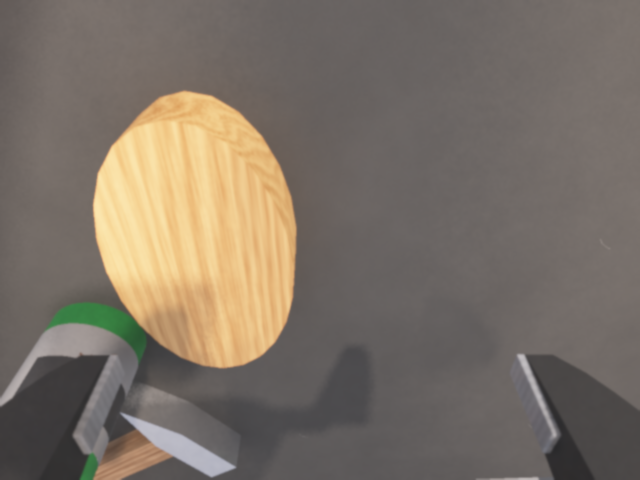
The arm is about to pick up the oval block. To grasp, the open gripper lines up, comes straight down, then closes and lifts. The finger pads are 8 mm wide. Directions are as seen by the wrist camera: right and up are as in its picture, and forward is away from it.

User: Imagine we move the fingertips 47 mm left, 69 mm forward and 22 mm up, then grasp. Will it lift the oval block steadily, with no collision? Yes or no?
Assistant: Yes

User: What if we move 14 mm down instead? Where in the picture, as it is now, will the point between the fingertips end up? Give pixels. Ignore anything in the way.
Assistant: [317, 413]

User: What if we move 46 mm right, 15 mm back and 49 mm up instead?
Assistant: [509, 174]
